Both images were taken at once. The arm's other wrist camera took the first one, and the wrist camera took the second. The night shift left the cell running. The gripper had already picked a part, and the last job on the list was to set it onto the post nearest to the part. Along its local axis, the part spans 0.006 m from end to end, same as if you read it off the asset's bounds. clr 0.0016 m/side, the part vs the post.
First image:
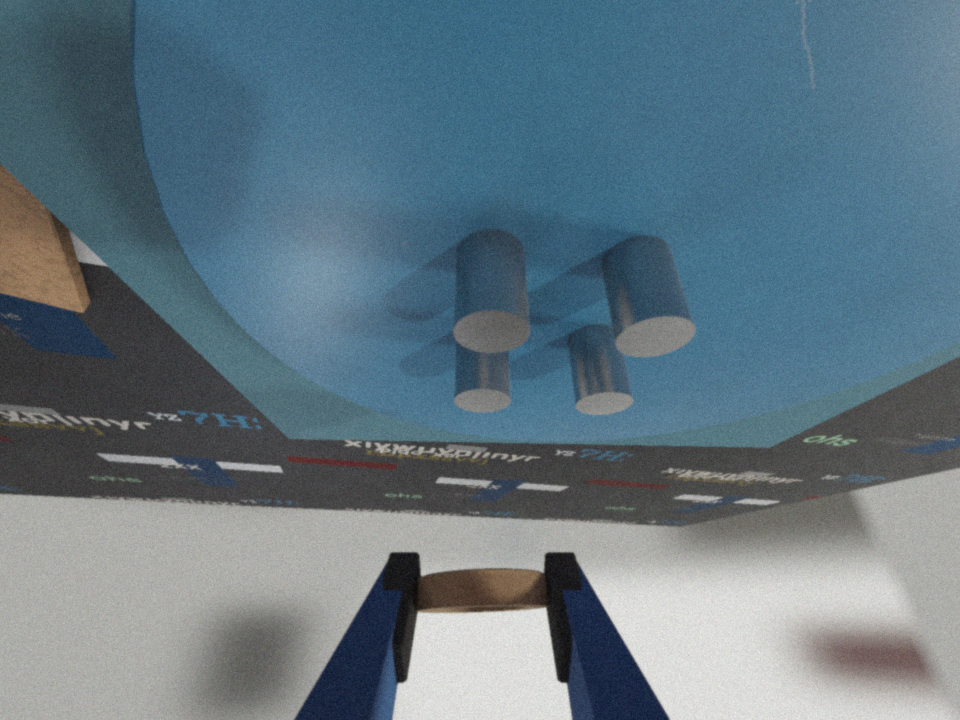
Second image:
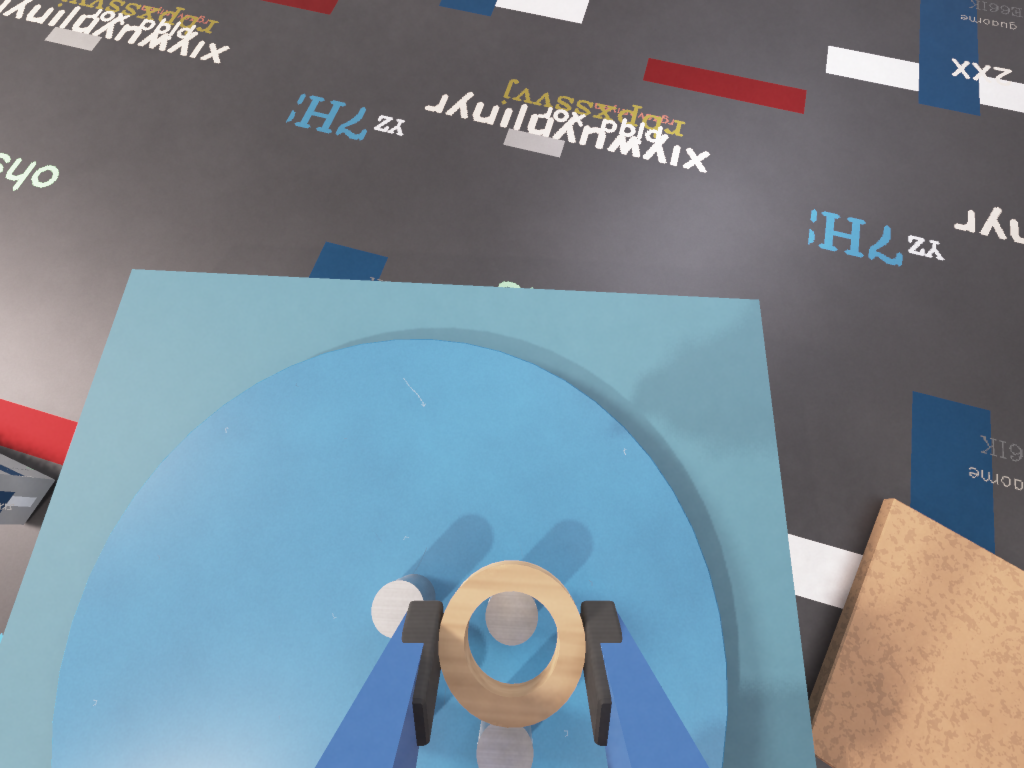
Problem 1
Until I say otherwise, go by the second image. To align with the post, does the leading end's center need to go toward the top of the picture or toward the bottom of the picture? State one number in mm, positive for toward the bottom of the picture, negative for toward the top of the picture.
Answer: 3

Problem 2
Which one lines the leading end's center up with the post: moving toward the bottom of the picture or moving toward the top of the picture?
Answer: down

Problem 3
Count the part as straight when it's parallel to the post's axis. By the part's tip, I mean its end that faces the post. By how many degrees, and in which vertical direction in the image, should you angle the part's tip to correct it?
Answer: 4° down

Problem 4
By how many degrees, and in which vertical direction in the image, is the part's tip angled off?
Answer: 4° up
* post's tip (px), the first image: (482, 401)
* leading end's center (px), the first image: (481, 576)
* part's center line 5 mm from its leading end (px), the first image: (482, 602)
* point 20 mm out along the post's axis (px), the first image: (482, 476)
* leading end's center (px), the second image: (512, 633)
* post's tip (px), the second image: (511, 615)
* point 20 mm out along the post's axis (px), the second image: (511, 630)
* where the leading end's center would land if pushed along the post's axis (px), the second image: (512, 602)
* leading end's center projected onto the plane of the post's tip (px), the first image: (481, 406)
